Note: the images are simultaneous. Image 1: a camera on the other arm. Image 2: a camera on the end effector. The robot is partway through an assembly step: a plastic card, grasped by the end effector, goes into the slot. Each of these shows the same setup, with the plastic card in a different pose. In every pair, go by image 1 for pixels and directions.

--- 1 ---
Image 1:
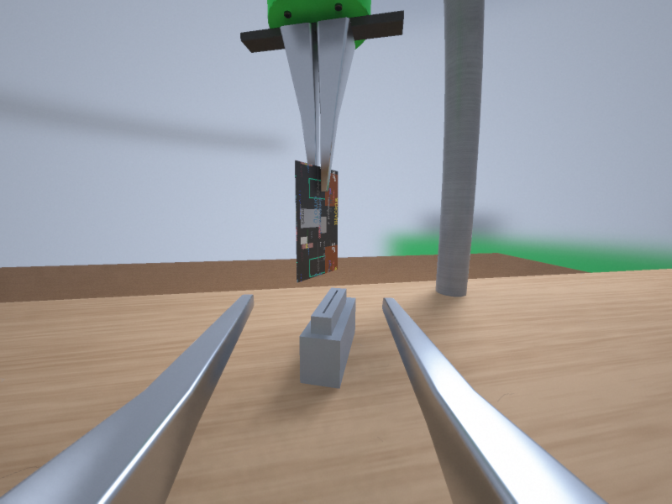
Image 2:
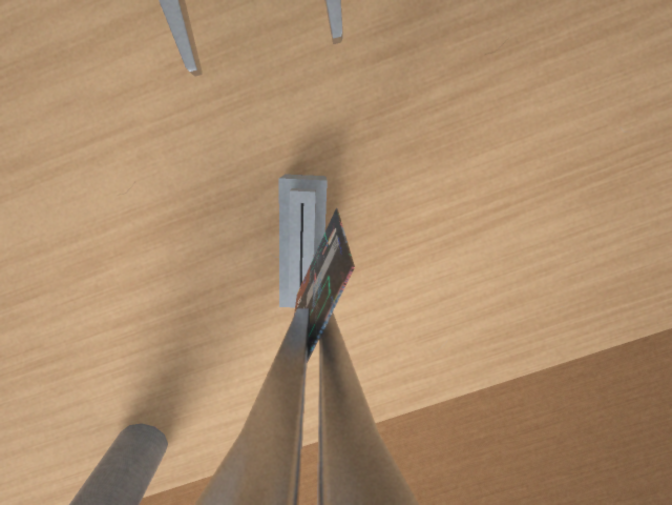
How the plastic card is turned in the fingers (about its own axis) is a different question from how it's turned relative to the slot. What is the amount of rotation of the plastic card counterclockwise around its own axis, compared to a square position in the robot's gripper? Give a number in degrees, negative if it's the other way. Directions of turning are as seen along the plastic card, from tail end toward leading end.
-21.5
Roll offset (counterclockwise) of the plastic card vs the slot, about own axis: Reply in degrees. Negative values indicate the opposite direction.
-21.5
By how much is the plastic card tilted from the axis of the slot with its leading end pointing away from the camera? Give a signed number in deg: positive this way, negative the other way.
-1.2
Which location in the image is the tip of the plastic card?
(319, 275)

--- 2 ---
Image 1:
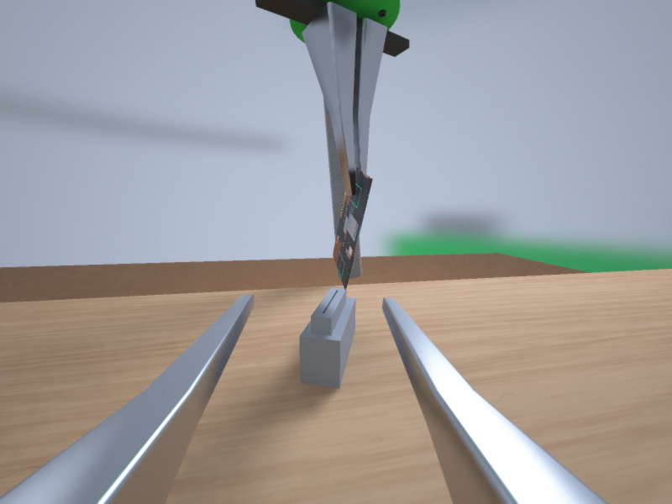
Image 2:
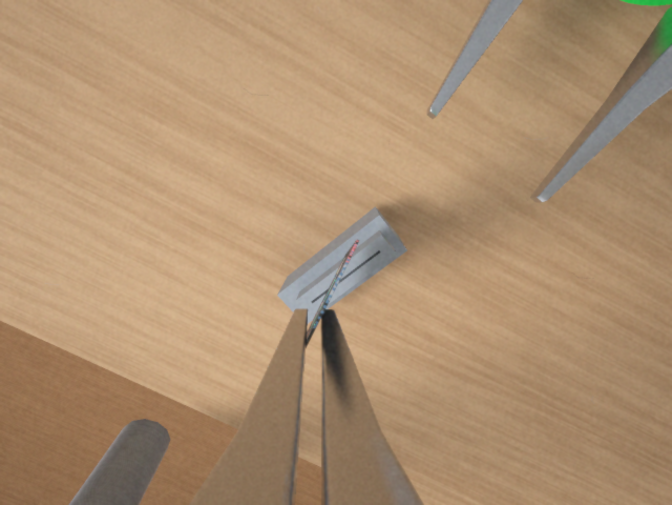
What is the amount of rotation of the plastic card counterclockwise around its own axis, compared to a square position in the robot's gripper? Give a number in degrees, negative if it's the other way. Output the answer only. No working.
-24.9
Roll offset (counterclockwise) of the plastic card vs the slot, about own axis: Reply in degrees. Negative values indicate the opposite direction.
24.3
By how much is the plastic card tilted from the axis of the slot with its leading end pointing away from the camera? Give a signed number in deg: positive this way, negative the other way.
17.6
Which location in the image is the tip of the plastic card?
(338, 271)

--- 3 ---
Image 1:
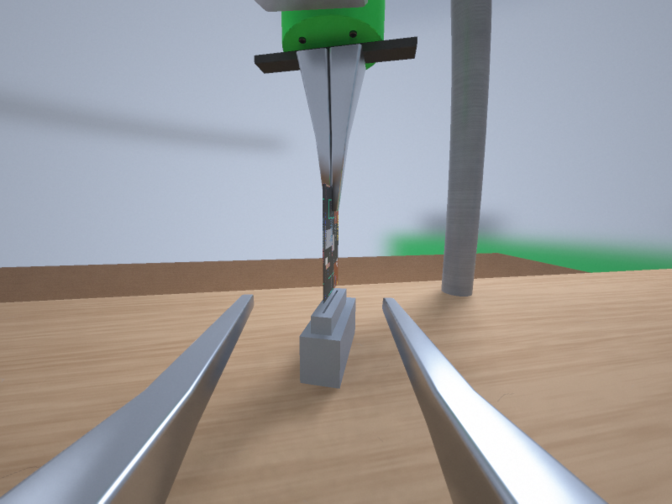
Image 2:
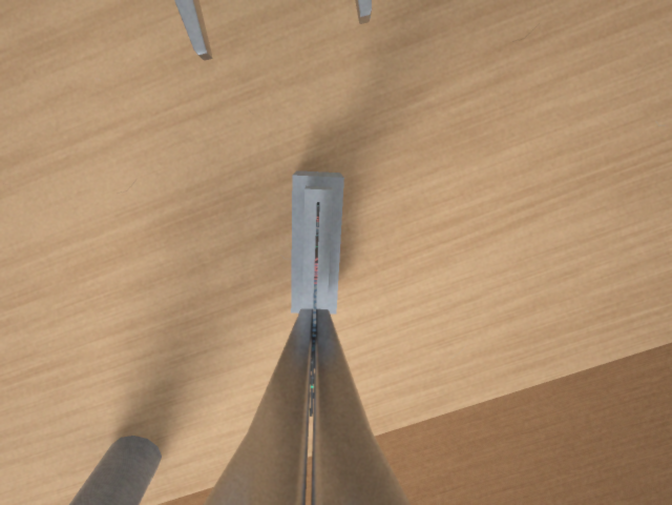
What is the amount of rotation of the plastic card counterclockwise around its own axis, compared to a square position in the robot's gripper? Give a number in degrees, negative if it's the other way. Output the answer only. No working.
0.0
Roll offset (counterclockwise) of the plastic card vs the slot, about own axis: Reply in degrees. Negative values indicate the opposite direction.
0.0
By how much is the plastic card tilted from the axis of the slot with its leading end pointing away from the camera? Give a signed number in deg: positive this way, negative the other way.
0.0
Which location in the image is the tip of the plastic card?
(331, 292)

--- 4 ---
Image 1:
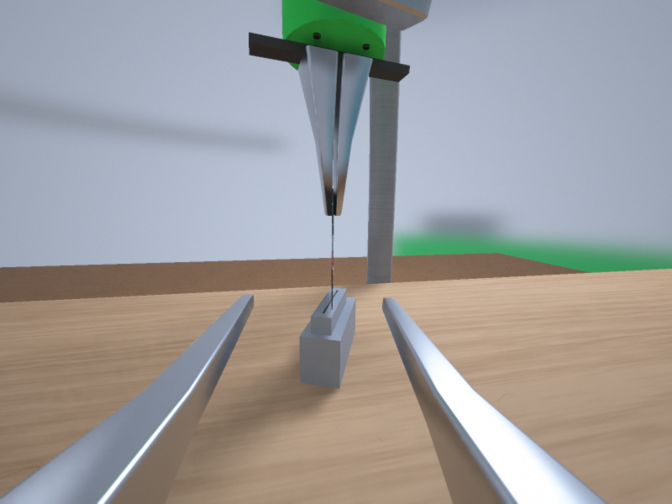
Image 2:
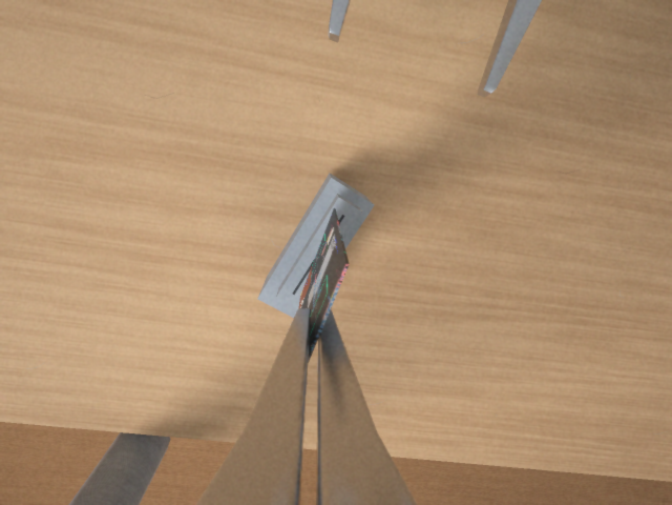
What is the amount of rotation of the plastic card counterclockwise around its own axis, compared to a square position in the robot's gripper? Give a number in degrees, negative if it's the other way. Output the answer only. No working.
-18.0
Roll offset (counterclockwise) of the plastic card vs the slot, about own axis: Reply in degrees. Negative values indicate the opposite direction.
11.3
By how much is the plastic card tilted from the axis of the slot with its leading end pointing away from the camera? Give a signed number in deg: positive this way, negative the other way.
0.0
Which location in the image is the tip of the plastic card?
(332, 297)

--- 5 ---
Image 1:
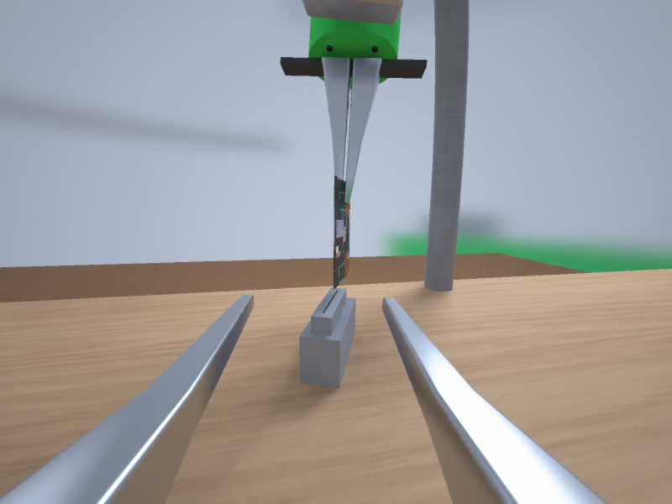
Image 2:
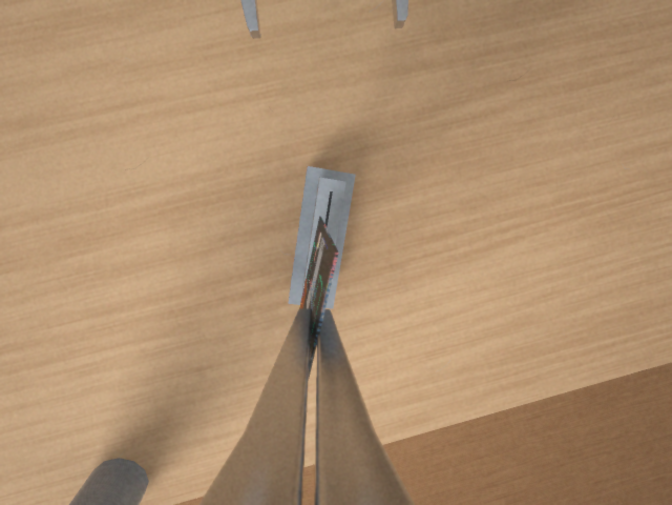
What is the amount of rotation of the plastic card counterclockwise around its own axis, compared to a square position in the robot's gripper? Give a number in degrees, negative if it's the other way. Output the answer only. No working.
-10.4
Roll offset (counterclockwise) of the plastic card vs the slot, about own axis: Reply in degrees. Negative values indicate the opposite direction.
-3.6
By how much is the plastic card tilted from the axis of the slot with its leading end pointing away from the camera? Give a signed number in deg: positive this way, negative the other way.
-1.6
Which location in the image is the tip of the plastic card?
(342, 281)
